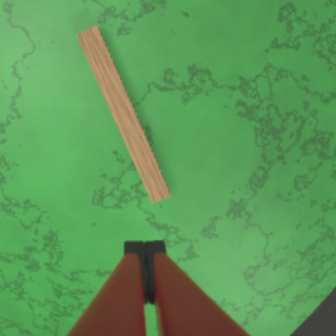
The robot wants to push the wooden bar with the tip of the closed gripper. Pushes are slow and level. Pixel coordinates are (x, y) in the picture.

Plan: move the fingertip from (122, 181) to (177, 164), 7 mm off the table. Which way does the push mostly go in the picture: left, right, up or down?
right

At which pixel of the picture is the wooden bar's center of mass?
(126, 118)

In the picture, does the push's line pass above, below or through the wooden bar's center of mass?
Below it

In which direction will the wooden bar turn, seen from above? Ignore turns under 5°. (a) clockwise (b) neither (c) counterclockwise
c
